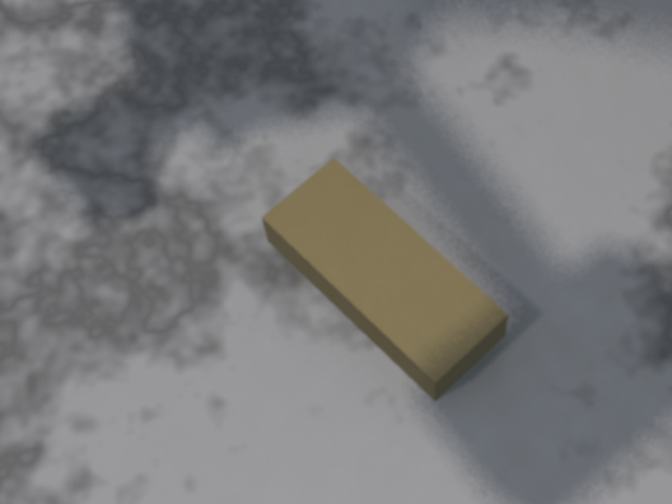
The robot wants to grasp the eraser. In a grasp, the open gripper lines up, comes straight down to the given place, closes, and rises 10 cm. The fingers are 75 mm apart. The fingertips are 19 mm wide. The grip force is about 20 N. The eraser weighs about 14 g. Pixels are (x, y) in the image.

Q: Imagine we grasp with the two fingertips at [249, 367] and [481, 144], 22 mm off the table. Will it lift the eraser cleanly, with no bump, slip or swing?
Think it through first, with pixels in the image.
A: Way in: clear.
Between the pads: nothing. They close 9 mm short of it.
Answer: No
